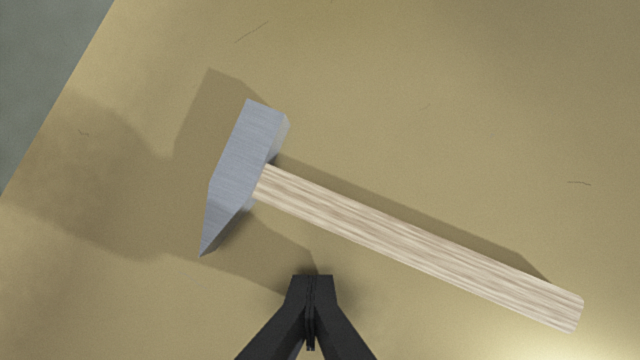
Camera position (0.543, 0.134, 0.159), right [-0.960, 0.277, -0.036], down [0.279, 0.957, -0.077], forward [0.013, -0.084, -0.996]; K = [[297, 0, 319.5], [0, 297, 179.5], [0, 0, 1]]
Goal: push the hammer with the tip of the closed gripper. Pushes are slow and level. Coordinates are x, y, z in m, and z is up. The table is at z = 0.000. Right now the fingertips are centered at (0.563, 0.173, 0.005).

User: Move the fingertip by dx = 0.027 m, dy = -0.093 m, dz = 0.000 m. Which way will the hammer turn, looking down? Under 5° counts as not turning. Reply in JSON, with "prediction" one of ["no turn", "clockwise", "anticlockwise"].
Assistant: {"prediction": "clockwise"}
